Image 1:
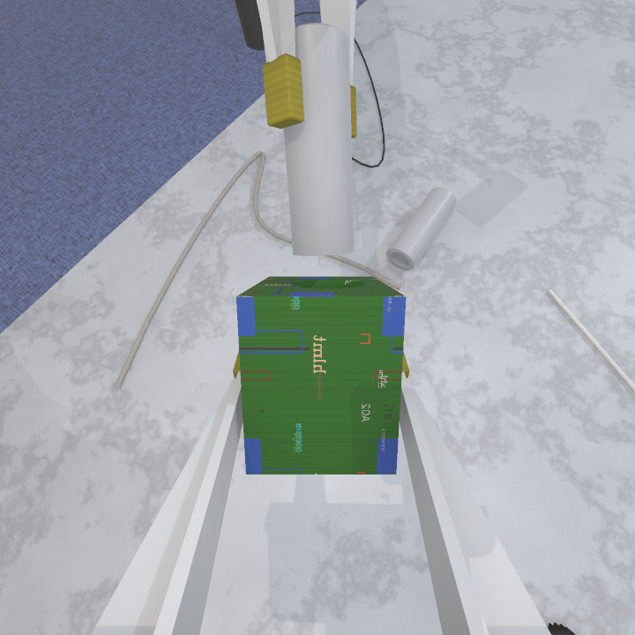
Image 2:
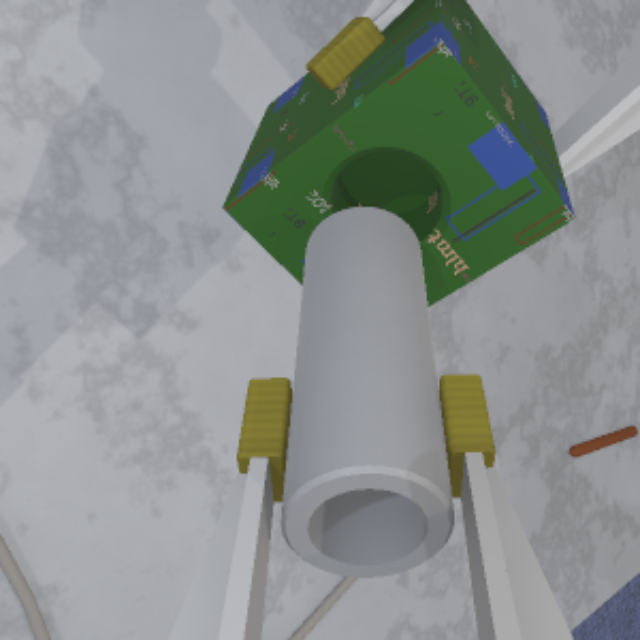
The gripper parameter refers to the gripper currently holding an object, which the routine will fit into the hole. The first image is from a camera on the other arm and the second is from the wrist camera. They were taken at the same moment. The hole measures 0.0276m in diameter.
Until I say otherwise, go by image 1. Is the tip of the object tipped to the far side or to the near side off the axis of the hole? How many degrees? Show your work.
If it were straight, the object would be seen about 89° from end-on
It's seen about 85° from end-on
Its back end leans 89 - 85 = 4° to the near side, so its tip points to the far side
Answer: Far side, 4°
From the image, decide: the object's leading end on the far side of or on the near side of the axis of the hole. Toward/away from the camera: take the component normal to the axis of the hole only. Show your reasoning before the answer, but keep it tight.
Image 1: tip at (323, 252), hole at (328, 283)
Image 2: tip at (363, 257), hole at (386, 206)
Let g be the gap along the axis, d the offset away from image 1's camera, and s the offset to the right in image 1
s ≈ -2.2 mm
In image 1 it looks 13.7 mm out along the axis: 0.99 g + 0.12 d = 13.7
In image 2 it looks -4.1 mm across the axis (right is positive): -0.72 d - 0.69 s = -4.1
Solving: g = 12.9 mm, d = 7.8 mm
Answer: Far side
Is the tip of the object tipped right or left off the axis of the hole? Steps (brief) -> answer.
Tip at (323, 252)
50 mm back along its center line: (317, 125)
If it were straight, that would be at (323, 128)
The difference has a component of 6.4 px left
At about 2.47 px/mm, that's 6.4 / 2.47 = 2.6 mm
Its back end leans asin(2.6 / 50) = 3° that way, so its tip points right
Answer: Right
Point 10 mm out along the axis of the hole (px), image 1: (328, 259)
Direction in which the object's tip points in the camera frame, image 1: [0.05, 0.96, 0.27]
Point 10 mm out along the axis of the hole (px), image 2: (384, 227)
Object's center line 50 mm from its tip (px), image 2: (366, 404)
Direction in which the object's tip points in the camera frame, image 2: [-0.04, -0.60, 0.80]
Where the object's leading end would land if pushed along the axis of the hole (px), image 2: (367, 229)
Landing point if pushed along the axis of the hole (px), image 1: (323, 281)
